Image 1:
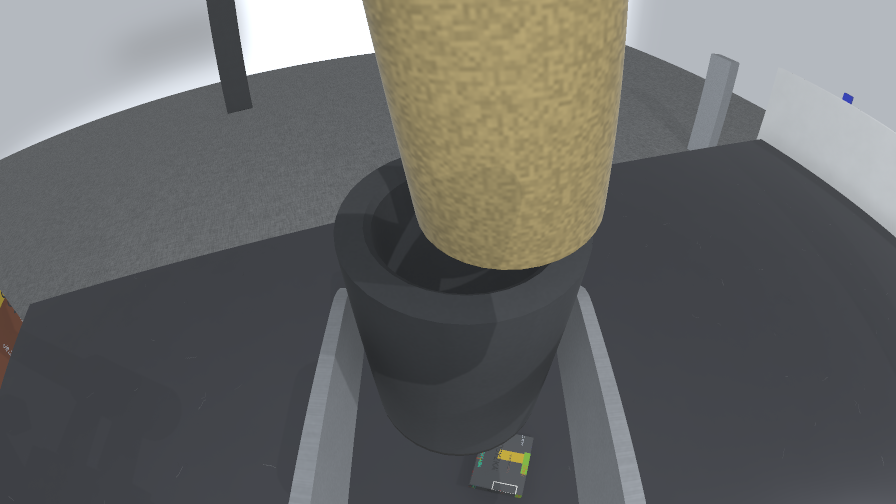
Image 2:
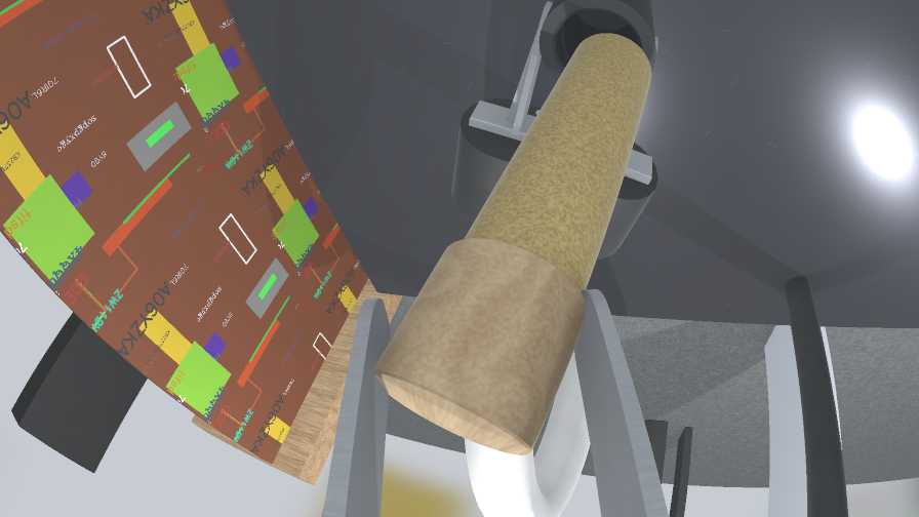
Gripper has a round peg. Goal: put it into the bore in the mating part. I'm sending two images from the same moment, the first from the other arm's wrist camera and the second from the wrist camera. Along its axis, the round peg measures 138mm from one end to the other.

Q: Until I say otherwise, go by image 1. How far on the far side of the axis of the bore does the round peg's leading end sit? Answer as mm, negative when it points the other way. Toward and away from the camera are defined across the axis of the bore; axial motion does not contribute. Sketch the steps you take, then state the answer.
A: Image 1: tip at [509, 194], bore at [463, 215]
Image 2: tip at [611, 69], bore at [597, 49]
Let g be the gap along the axis, d the offset away from image 1's camera, and s the offset to the right in image 1
s ≈ 7.7 mm
In image 1 it looks 3.8 mm out along the axis: 0.76 g + 0.65 d - 0.04 s = 3.8
In image 2 it looks 6.5 mm out along the axis: 0.43 g - 0.88 d + 0.21 s = 6.5
Solving: g = 7.2 mm, d = -2.1 mm
Answer: -2.1
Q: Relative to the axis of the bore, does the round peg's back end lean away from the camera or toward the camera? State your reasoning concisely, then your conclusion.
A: Tip at [509, 194]
20 mm back along its center line: [503, 86]
If it were straight, that would be at [520, 82]
The difference has a component of 3.9 px toward the camera
At about 2.75 px/mm, that's 3.9 / 2.75 = 1.4 mm
Its back end leans asin(1.4 / 20) = 4° that way, so its tip points away from the camera
Answer: Toward
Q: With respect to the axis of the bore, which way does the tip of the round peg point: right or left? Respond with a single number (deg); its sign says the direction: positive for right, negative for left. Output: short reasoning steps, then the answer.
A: Tip at [509, 194]
20 mm back along its center line: [503, 86]
If it were straight, that would be at [520, 82]
The difference has a component of 17.3 px left
At about 7.22 px/mm, that's 17.3 / 7.22 = 2.4 mm
Its back end leans asin(2.4 / 20) = 7° that way, so its tip points right
Answer: 7
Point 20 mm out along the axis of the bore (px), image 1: [466, 117]
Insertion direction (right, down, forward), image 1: [0.01, 0.71, 0.70]
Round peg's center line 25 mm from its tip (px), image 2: [597, 102]
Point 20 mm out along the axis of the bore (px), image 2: [593, 72]
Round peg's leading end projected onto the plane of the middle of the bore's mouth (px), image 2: [612, 61]
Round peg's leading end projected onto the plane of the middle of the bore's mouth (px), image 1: [505, 226]
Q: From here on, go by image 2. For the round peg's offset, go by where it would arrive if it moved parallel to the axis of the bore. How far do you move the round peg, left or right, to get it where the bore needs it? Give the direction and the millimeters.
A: 6.8 mm left
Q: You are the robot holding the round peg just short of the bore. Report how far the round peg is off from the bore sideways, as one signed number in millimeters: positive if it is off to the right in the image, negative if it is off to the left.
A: +6.8 mm
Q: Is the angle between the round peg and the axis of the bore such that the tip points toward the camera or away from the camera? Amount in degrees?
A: Toward, 2°
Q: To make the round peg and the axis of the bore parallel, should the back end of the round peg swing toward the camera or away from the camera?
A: Toward
